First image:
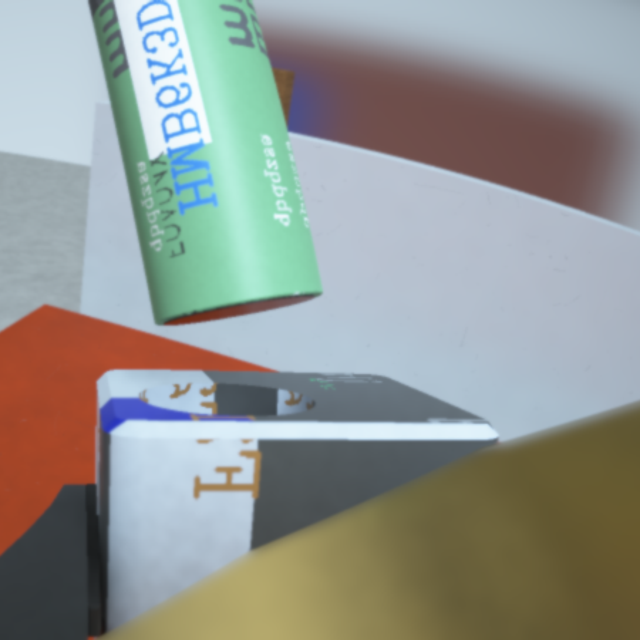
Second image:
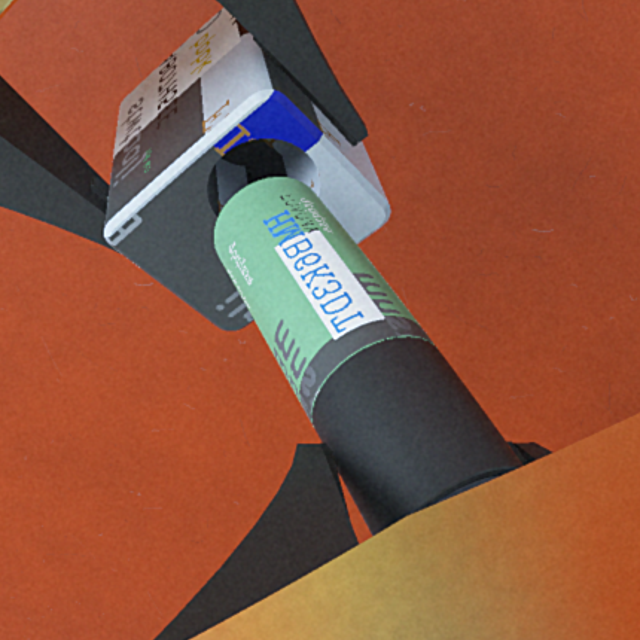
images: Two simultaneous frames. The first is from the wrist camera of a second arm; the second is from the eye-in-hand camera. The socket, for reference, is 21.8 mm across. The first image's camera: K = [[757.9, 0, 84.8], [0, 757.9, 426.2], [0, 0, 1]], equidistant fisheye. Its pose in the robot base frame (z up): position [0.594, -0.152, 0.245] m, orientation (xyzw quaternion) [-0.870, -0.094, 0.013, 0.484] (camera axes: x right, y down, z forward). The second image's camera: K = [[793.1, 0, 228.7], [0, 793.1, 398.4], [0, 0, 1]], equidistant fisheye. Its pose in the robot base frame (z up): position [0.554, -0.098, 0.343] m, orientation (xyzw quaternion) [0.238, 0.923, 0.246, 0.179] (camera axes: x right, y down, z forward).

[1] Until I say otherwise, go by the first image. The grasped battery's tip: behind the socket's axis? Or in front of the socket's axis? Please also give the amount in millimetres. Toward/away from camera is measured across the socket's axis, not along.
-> 1.6 mm behind
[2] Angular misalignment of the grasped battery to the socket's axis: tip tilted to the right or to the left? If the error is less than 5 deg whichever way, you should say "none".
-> right
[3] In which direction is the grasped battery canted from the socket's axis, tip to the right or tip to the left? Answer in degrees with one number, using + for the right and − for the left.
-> 13
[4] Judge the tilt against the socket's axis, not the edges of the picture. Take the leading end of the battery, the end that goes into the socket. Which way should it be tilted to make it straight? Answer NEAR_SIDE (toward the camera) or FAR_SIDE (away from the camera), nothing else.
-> FAR_SIDE
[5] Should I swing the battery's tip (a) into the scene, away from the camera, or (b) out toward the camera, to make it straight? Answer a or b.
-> a
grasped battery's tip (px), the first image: (239, 311)
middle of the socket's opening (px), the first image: (226, 397)
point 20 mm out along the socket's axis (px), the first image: (231, 232)
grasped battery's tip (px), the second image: (268, 226)
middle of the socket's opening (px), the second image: (264, 188)
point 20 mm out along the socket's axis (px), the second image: (275, 247)
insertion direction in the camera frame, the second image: [-0.06, -0.71, 0.70]
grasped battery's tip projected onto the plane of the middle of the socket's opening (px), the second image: (263, 197)
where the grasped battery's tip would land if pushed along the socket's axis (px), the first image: (236, 395)
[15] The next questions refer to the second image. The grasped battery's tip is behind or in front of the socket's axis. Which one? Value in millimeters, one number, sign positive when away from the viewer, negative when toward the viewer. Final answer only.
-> 1.9
